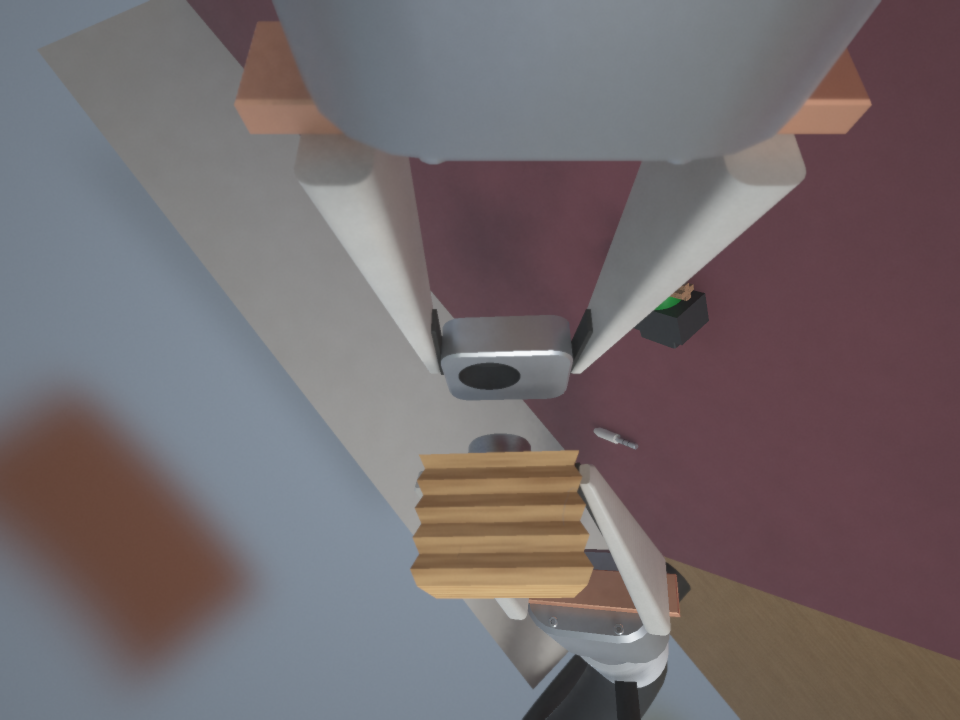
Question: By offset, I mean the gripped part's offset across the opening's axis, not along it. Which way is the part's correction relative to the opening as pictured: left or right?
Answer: Left
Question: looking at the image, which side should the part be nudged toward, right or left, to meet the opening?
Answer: left
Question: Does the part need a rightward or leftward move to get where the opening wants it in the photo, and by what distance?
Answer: Leftward, 3.6 mm
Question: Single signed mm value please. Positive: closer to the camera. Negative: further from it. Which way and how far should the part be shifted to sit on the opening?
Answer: 7.7
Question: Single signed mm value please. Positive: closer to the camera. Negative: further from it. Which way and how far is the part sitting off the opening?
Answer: -7.7
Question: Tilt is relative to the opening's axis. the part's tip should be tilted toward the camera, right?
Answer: yes
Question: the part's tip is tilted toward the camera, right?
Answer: no
